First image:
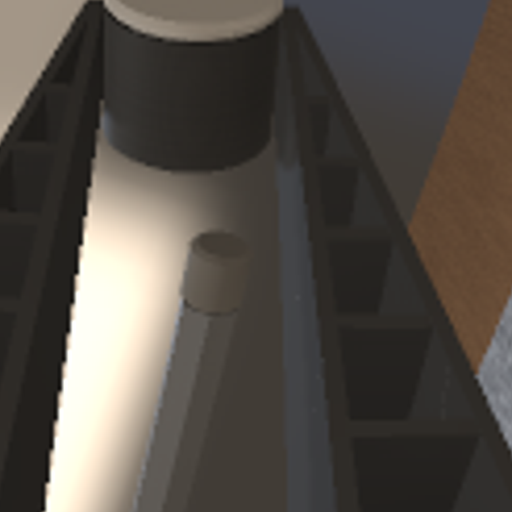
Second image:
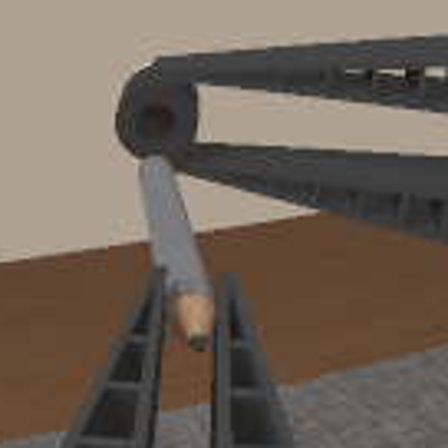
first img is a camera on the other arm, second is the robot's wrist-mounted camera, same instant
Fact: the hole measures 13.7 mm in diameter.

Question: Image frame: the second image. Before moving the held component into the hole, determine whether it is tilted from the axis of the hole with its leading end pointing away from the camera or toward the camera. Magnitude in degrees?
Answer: 9° away
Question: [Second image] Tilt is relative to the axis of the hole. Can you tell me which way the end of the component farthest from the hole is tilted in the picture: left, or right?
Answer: Right
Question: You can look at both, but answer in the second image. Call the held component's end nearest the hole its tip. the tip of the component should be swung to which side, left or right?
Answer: right
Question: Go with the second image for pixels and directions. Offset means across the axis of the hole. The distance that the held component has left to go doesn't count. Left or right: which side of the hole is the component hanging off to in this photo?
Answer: right
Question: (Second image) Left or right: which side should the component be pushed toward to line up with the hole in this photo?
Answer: left
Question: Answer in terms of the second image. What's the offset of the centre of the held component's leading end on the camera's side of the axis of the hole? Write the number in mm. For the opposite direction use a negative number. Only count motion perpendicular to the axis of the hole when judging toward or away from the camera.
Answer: -7
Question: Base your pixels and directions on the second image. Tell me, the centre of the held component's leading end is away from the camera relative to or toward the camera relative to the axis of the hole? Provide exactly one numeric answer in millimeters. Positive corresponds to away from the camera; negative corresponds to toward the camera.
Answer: 7
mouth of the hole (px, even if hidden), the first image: [187, 126]
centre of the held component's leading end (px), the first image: [222, 244]
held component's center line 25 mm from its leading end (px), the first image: [194, 362]
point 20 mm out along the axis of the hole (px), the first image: [182, 227]
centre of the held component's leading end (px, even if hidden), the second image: [155, 171]
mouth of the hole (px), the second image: [156, 124]
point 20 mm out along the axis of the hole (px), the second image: [152, 147]
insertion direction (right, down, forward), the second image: [0.07, -0.39, 0.92]
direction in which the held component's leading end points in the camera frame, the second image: [-0.06, -0.27, 0.96]
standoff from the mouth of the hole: 22 mm
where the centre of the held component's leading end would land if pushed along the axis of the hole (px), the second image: [160, 144]
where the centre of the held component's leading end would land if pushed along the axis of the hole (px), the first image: [230, 132]
